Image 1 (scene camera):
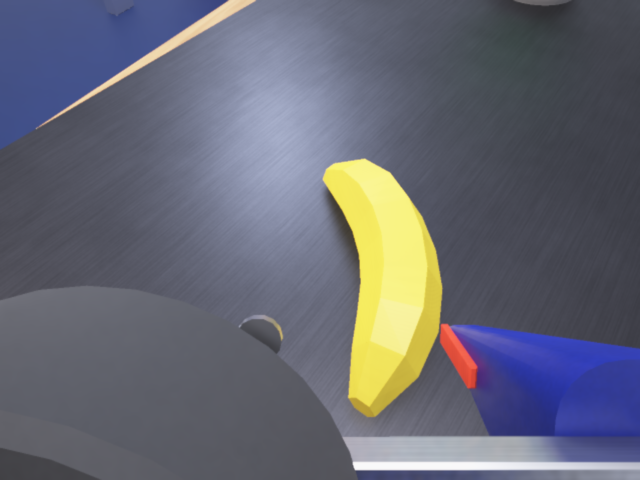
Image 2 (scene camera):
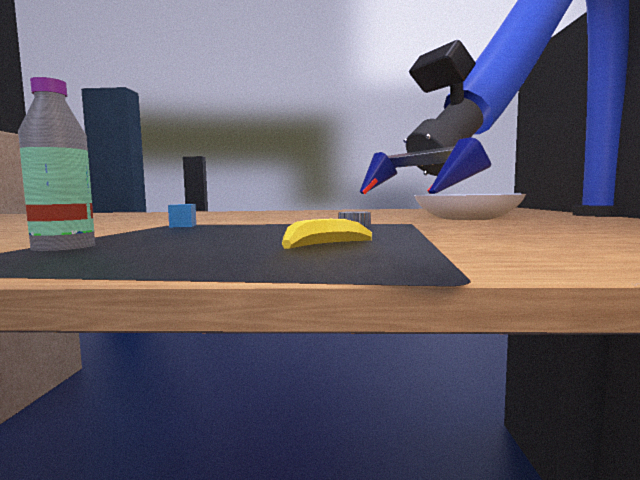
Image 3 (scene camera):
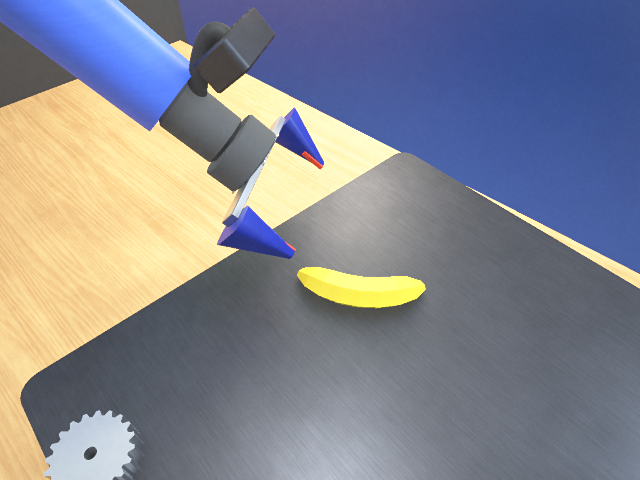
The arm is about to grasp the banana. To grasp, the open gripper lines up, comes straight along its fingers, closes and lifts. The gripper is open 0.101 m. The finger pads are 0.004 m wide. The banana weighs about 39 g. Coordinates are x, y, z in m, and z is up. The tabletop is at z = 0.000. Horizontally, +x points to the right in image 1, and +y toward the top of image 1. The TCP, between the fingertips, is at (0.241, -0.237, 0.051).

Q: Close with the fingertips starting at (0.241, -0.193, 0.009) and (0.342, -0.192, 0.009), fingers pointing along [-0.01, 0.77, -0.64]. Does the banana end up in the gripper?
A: Yes.
